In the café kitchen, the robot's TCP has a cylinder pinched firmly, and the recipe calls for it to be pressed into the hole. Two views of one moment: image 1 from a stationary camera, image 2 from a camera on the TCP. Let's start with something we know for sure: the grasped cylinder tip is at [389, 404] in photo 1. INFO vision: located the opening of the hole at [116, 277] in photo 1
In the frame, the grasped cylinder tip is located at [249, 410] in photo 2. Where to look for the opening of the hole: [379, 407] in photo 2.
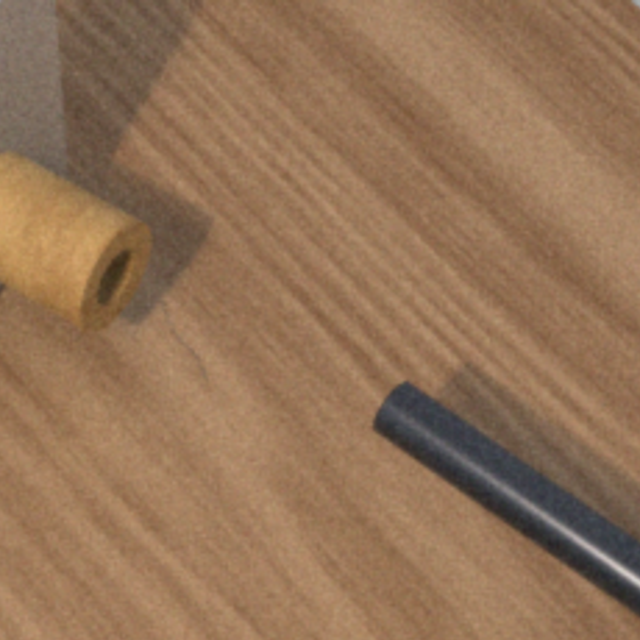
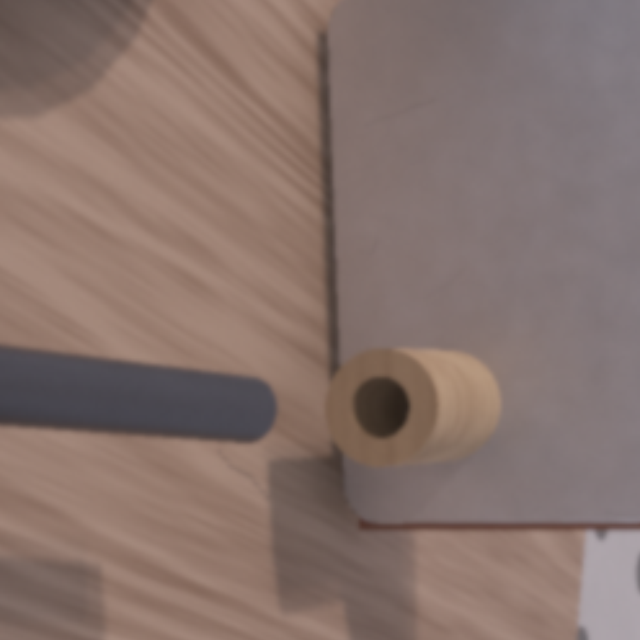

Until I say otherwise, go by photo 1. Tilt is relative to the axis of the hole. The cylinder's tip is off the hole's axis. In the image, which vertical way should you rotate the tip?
Down
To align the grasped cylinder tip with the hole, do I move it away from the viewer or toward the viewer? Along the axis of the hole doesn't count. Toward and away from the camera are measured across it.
away
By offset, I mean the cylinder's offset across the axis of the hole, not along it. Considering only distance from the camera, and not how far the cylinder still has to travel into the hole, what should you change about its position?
Move it farther from the camera
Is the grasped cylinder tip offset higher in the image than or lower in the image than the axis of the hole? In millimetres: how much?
3 mm higher
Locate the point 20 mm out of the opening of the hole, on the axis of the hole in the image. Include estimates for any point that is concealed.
[233, 343]
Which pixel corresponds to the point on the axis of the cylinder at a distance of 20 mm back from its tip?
[510, 489]
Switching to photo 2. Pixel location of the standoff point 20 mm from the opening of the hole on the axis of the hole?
[311, 409]
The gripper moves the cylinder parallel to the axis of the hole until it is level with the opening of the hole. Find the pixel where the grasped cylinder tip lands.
[415, 406]
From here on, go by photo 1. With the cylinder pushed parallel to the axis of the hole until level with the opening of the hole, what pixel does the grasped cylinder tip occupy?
[115, 251]
